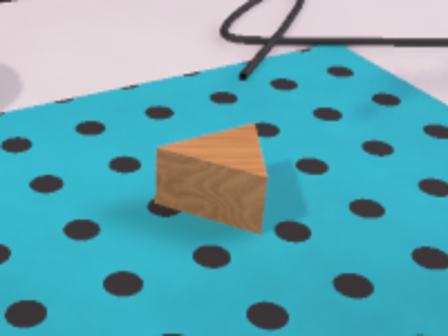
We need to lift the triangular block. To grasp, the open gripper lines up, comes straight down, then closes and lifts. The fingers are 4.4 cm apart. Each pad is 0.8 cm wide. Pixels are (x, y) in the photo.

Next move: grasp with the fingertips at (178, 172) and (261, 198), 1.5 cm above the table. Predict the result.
A finger hits the triangular block on the way in.
